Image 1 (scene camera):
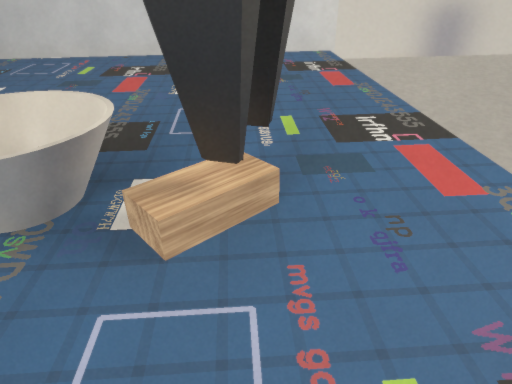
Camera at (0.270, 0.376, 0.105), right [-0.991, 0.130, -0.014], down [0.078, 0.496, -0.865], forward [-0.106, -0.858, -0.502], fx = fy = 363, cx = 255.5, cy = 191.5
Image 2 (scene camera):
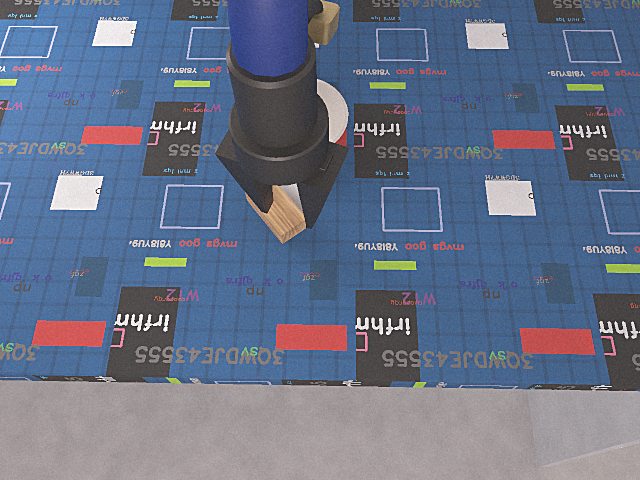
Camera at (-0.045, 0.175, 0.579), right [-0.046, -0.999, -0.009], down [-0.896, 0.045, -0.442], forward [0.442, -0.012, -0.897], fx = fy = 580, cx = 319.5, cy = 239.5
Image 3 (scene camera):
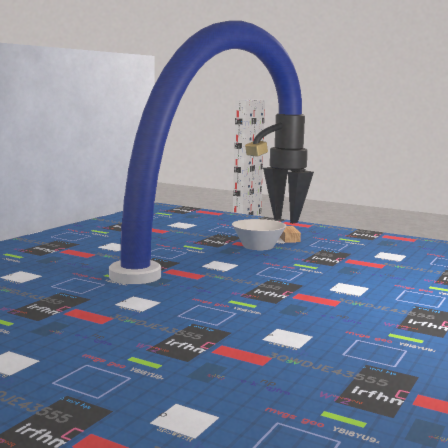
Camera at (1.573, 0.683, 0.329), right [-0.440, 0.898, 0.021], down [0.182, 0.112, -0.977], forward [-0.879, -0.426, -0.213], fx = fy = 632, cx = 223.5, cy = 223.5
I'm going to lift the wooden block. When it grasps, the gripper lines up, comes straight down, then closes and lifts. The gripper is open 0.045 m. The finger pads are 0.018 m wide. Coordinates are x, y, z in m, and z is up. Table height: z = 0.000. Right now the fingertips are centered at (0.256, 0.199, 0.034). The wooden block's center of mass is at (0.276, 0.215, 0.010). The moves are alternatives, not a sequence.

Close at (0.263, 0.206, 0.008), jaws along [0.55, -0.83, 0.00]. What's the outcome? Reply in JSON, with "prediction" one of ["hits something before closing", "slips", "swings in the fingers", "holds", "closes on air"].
{"prediction": "holds"}

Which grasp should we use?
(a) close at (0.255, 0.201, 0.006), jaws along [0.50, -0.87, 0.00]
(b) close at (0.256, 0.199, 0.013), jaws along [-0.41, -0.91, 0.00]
(a)

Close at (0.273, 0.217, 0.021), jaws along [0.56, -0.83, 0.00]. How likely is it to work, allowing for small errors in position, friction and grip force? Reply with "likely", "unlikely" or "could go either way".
unlikely

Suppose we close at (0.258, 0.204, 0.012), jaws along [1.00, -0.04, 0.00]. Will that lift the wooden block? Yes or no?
No

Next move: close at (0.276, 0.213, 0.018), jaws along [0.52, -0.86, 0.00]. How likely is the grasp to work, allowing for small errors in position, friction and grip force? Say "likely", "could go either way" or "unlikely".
could go either way

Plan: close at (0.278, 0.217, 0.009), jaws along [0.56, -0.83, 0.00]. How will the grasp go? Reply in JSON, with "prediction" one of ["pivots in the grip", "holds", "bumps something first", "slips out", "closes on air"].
{"prediction": "holds"}

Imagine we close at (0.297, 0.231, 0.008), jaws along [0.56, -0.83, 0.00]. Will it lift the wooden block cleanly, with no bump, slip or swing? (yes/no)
no

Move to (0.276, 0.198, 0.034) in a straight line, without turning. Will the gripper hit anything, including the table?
No

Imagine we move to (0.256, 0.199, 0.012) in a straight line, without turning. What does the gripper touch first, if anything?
The wooden block
